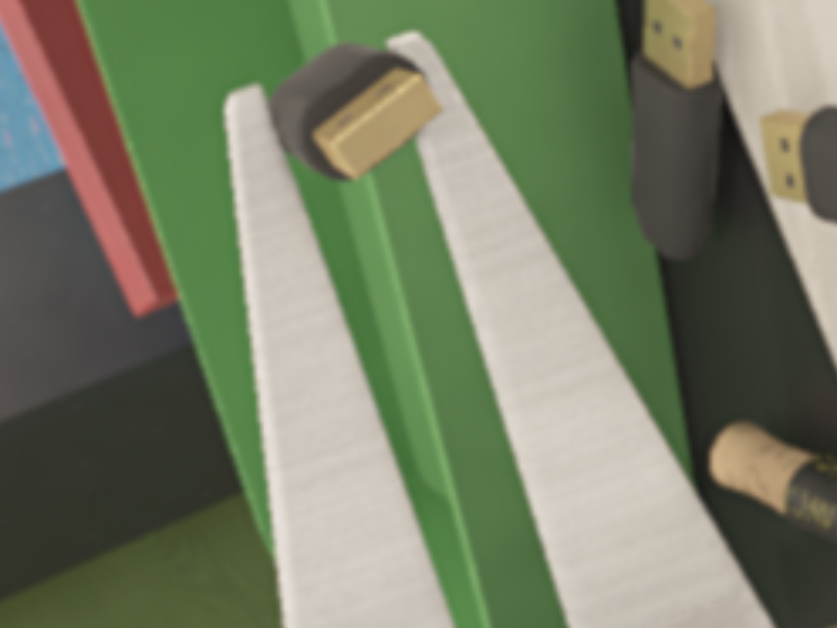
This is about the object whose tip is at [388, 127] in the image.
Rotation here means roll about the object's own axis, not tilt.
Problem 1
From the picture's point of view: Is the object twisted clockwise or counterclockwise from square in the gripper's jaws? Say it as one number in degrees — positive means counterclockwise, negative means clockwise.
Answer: 18
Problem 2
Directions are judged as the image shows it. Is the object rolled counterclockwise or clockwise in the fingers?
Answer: Counterclockwise
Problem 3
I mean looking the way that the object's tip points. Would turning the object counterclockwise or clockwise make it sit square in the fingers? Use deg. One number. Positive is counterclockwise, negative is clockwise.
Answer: 18
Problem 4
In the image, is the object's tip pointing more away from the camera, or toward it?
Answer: Toward
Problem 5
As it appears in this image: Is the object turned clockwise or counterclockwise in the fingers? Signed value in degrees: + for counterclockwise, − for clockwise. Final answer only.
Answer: 18
